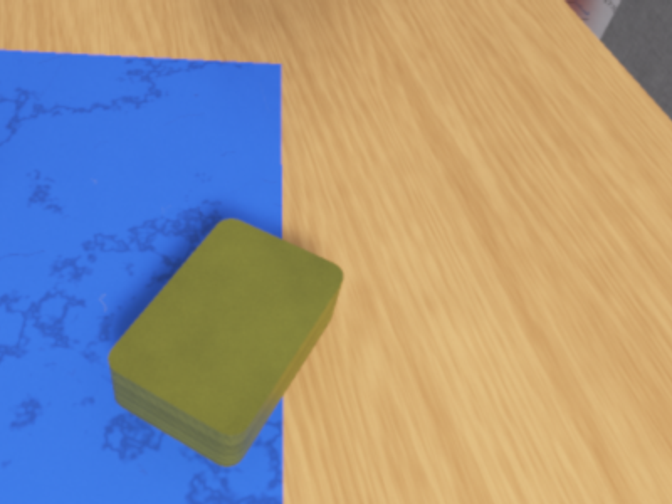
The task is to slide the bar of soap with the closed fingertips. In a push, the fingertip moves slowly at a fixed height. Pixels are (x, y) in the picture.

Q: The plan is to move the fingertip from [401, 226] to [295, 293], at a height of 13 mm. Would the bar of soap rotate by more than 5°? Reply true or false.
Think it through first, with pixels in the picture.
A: In the picture, it goes mostly left.
The center of mass is at [229, 333].
The push's line passes through the center of mass.
Pushing left, through the center of mass, slides it with almost no turn.
Answer: false
